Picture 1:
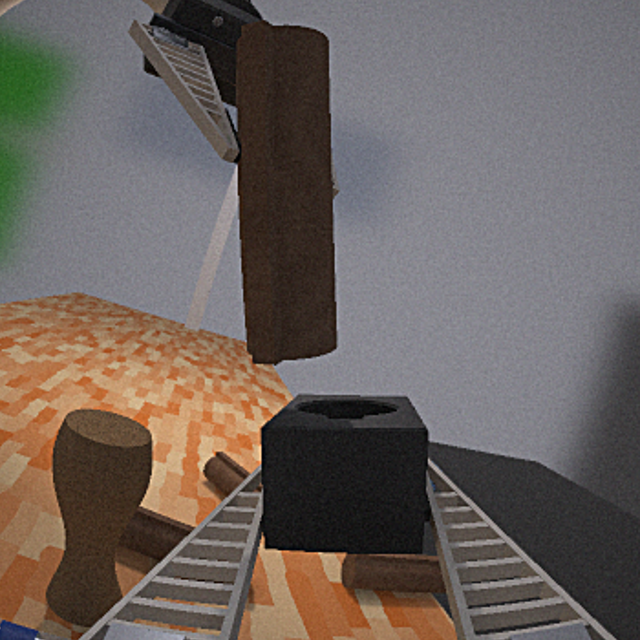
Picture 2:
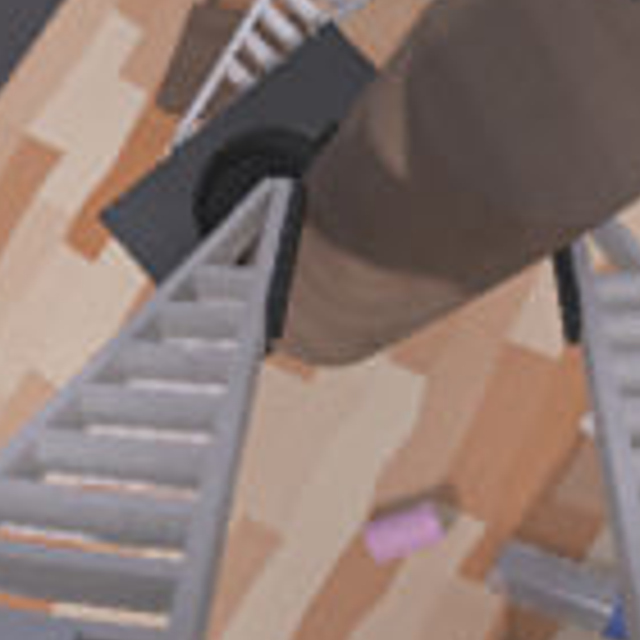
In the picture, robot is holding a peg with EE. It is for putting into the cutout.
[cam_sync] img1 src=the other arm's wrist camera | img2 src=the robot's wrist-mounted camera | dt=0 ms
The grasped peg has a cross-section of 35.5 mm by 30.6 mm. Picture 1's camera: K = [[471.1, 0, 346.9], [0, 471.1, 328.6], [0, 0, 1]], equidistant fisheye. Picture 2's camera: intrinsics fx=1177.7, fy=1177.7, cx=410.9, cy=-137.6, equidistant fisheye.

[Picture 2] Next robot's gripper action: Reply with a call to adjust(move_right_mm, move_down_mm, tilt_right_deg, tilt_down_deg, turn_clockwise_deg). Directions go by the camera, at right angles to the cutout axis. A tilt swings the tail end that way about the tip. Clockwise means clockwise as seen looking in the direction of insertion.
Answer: adjust(-9.5, -17.3, -11, 8, -16)
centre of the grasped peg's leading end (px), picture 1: [292, 347]
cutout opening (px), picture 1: [347, 406]
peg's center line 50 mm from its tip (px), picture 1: [285, 197]
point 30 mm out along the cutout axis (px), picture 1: [348, 314]
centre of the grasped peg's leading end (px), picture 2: [327, 286]
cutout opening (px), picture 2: [277, 205]
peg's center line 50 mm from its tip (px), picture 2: [405, 217]
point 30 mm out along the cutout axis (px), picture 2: [276, 182]
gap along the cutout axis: 19.0 mm
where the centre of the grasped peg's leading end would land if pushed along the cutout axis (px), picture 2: [324, 292]
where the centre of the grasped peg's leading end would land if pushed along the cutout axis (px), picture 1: [292, 403]
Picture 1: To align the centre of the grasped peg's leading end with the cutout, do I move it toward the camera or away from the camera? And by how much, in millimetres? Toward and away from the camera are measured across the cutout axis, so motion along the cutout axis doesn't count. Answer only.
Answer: toward, 7.0 mm
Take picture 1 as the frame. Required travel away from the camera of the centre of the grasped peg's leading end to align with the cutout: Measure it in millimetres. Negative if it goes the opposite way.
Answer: -7.0
